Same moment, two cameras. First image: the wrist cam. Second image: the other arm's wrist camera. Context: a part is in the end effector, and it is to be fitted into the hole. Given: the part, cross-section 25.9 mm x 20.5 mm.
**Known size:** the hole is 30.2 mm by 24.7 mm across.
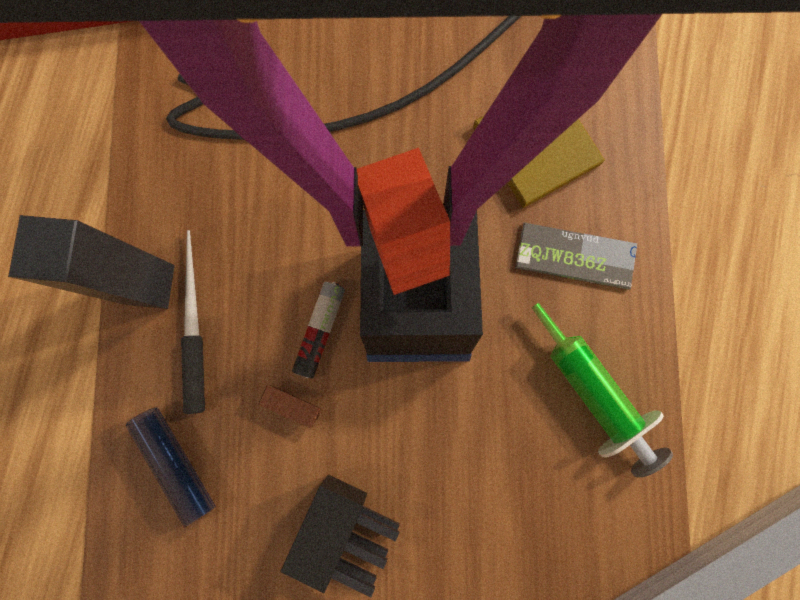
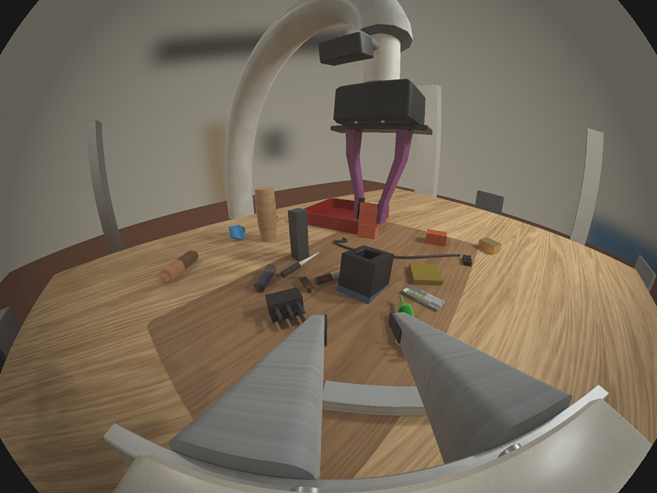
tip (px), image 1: (409, 253)
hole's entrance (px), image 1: (414, 271)
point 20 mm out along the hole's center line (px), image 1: (415, 253)
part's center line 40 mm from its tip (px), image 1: (400, 195)
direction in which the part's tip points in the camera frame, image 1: [0.08, 0.33, 0.94]
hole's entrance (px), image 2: (367, 253)
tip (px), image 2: (367, 236)
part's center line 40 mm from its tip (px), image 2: (370, 203)
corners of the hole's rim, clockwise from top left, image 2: (352, 253), (365, 248), (381, 253), (370, 259)
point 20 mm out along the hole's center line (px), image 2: (369, 237)
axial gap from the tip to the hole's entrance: 21.2 mm
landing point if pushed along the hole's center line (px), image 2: (365, 252)
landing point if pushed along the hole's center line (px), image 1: (409, 272)

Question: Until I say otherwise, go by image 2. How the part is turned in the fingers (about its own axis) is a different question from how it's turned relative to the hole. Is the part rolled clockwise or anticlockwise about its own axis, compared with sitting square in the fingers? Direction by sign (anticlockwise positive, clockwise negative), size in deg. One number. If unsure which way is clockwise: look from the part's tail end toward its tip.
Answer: 19

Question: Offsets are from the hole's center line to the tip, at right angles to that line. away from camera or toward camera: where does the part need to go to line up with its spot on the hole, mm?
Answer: toward camera, 0.7 mm

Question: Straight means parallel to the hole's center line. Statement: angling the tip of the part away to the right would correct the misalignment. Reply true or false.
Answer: false

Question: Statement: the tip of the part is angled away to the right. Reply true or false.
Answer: true

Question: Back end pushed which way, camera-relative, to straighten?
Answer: Toward the camera.

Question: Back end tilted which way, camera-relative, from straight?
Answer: Away from the camera.

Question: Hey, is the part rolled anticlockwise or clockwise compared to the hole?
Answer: anticlockwise

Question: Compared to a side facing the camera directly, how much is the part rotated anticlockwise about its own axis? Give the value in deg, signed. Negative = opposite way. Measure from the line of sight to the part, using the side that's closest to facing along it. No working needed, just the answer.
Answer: -10
